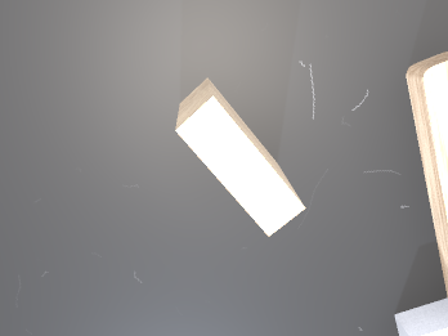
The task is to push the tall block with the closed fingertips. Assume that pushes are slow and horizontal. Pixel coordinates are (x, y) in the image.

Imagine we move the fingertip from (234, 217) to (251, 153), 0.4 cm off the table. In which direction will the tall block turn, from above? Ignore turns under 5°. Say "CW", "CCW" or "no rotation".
CCW
